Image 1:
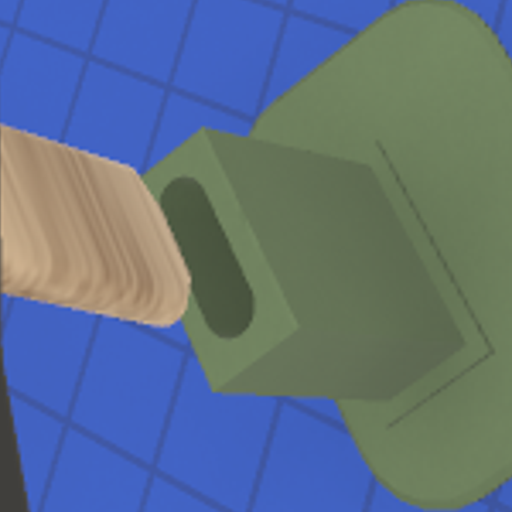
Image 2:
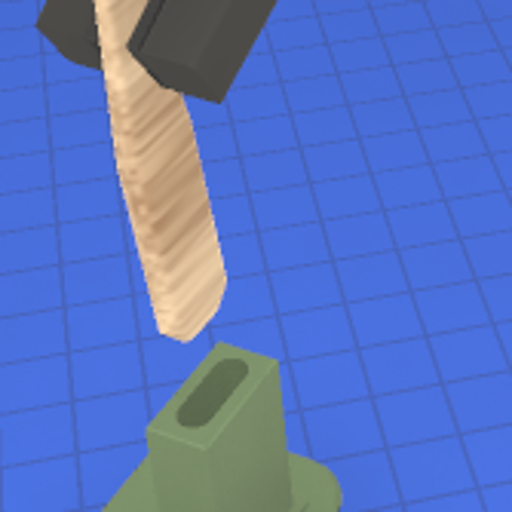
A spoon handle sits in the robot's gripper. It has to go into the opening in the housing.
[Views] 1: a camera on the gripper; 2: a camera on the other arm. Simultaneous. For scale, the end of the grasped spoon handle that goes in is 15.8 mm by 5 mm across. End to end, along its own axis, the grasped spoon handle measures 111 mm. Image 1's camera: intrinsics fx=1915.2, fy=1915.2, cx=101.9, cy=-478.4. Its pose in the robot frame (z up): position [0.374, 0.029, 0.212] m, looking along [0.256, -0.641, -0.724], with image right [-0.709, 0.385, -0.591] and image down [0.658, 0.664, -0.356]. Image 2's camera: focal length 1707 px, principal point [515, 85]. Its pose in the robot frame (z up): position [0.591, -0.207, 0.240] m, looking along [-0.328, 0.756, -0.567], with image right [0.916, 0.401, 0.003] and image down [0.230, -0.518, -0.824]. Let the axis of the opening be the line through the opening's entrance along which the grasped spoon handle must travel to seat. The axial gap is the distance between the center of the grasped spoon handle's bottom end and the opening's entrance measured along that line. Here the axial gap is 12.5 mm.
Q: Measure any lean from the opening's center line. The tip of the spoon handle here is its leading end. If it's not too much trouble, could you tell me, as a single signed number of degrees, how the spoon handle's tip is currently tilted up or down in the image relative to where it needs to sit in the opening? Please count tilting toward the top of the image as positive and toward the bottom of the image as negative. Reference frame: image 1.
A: -3°

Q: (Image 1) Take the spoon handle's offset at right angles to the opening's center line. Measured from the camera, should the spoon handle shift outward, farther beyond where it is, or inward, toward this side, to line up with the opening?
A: Outward

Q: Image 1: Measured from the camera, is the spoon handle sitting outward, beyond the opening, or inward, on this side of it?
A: Inward

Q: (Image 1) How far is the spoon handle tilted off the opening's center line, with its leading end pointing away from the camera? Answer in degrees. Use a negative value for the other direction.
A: 4
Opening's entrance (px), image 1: [205, 255]
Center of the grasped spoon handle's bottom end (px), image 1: [162, 249]
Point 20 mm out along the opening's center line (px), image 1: [86, 238]
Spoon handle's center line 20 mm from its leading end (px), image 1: [47, 218]
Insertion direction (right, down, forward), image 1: [0.59, 0.36, 0.72]
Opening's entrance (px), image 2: [212, 392]
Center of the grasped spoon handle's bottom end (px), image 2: [197, 322]
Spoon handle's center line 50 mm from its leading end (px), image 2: [134, 60]
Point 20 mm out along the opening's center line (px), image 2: [200, 300]
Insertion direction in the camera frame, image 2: [0.00, 0.82, 0.57]
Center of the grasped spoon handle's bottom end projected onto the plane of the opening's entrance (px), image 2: [205, 379]
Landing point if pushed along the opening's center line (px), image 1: [234, 259]

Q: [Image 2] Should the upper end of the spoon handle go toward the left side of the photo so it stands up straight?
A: No

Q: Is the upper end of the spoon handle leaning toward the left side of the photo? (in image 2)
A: Yes
